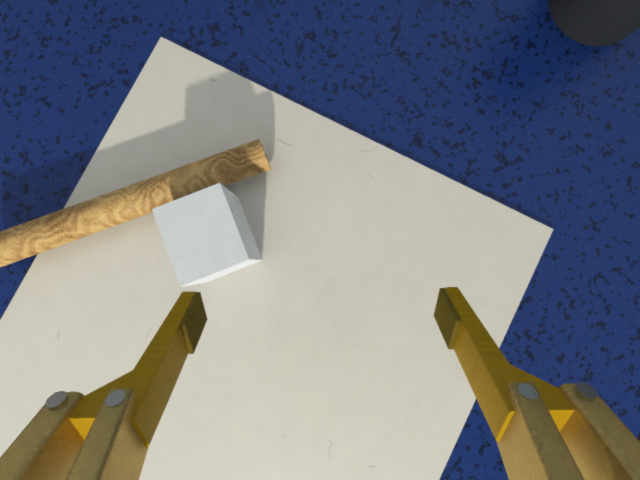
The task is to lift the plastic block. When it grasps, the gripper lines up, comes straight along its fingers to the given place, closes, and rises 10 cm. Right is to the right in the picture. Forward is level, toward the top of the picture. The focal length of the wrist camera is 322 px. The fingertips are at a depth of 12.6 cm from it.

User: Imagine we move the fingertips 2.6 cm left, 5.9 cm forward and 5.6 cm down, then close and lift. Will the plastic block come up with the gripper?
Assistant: No.

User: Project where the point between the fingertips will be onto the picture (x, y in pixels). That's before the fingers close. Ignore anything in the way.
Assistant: [275, 187]

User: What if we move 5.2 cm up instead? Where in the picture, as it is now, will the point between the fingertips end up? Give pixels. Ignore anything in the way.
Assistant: [320, 332]

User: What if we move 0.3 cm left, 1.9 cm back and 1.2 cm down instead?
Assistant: [312, 344]
